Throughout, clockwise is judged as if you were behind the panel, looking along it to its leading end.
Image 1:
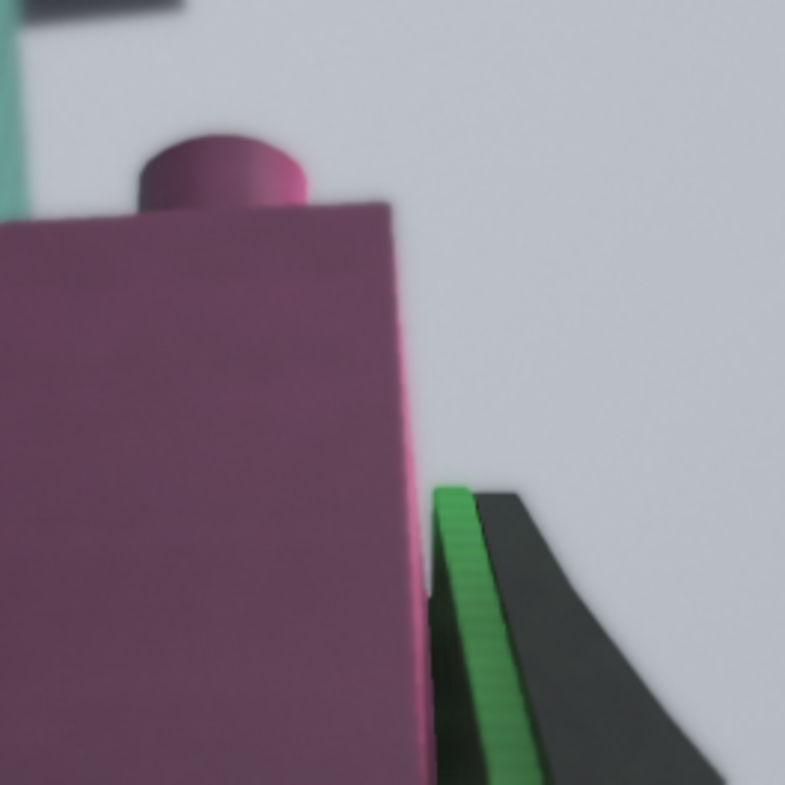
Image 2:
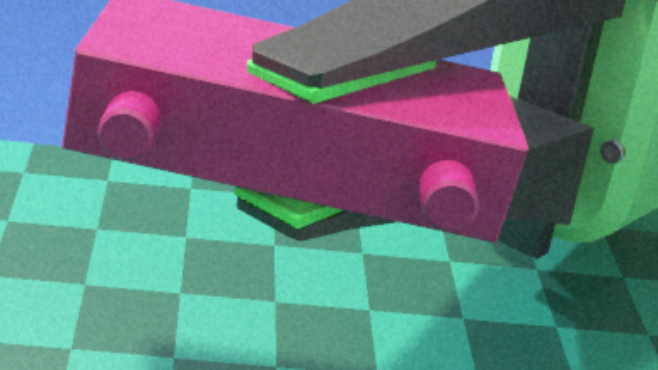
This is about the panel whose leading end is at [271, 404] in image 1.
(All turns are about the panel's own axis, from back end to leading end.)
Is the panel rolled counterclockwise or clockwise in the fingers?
Counterclockwise
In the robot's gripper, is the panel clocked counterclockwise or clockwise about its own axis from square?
Counterclockwise
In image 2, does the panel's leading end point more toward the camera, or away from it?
Toward
